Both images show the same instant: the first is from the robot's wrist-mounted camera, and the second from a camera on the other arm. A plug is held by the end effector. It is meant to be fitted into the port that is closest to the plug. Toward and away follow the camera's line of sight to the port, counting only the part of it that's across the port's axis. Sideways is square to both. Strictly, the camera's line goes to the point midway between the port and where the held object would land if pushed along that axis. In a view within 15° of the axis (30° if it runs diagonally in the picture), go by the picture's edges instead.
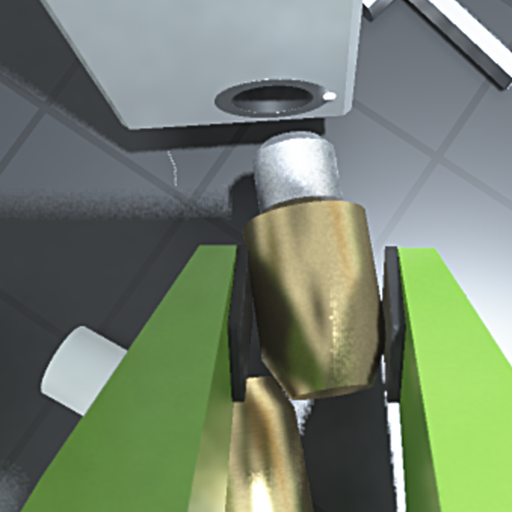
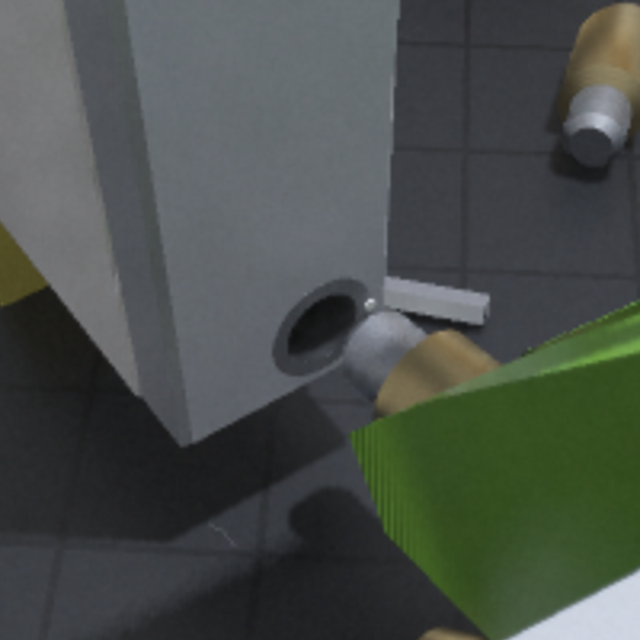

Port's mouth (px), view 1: [272, 99]
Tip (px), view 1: [291, 143]
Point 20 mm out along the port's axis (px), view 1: [279, 212]
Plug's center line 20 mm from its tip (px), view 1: [309, 256]
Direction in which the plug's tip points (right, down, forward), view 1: [-0.16, -0.97, 0.19]
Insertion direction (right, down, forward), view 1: [-0.07, -0.99, 0.12]
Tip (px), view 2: [365, 341]
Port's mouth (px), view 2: [322, 328]
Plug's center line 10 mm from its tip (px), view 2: [405, 374]
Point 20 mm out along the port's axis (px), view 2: [390, 404]
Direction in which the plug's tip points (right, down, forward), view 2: [-0.63, -0.63, 0.45]
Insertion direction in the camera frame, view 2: [-0.56, -0.72, 0.41]
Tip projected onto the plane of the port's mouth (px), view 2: [335, 308]
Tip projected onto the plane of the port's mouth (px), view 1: [287, 92]
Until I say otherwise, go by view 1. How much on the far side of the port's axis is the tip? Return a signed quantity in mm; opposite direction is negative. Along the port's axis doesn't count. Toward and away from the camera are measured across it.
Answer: -3.2
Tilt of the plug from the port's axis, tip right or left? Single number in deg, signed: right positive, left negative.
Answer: -5.3
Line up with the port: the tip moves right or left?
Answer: Left
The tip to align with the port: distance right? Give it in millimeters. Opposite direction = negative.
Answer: -2.7
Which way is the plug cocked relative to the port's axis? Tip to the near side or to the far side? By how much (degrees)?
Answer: Far side, 4.4°
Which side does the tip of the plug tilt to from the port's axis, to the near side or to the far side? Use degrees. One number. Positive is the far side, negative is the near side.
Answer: 4.4
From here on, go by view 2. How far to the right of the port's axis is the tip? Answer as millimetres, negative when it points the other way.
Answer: 3.9
